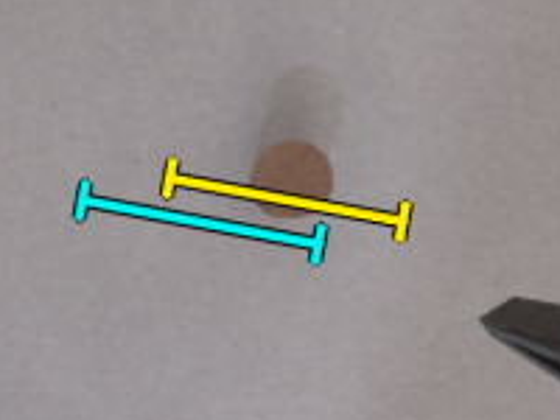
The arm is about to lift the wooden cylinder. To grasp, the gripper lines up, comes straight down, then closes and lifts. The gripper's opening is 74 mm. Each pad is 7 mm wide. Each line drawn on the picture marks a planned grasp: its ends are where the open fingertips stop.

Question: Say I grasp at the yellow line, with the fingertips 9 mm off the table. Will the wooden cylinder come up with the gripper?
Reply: Yes.
